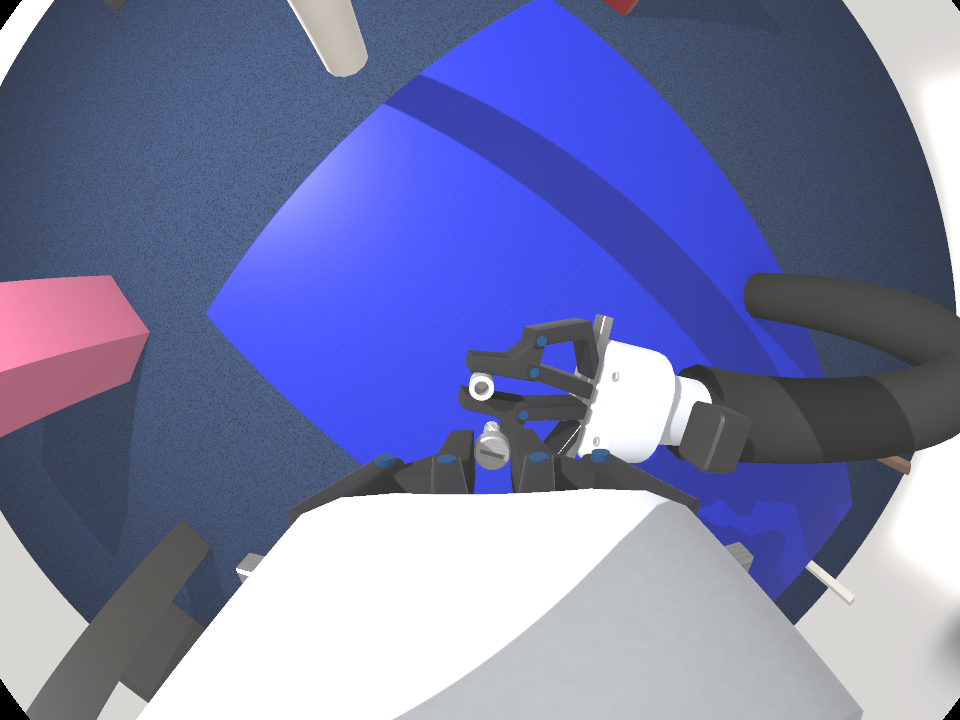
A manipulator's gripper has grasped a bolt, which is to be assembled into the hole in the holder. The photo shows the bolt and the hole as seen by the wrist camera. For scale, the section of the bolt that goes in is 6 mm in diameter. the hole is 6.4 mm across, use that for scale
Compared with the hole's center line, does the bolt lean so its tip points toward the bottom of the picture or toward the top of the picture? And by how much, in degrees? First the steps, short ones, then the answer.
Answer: Tip at [491, 428]
20 mm back along its center line: [492, 449]
If it were straight, that would be at [493, 449]
The difference has a component of 0.1 px toward the bottom of the picture
At about 2.91 px/mm, that's 0.1 / 2.91 = 0.0 mm
Its rear end leans asin(0.0 / 20) = 0° that way
So: 0°
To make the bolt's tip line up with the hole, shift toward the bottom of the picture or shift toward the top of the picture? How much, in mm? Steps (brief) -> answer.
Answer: Tip at [491, 428], hole at [481, 388]
Gap along the axis ≈ 28.5 mm
Pushed straight in, it lands at [489, 407]
Its miss has a component of 18.8 px toward the bottom of the picture
Scale that way ≈ 2.2 px/mm
Offset = 18.8 / 2.2 = 8.5 mm
So: 8.5 mm up
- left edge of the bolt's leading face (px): [483, 428]
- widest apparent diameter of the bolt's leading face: 16 px
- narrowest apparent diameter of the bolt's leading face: 15 px
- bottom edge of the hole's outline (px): [481, 395]
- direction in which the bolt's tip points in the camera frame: [0.01, -0.14, 0.99]
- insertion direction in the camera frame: [-0.02, -0.14, 0.99]
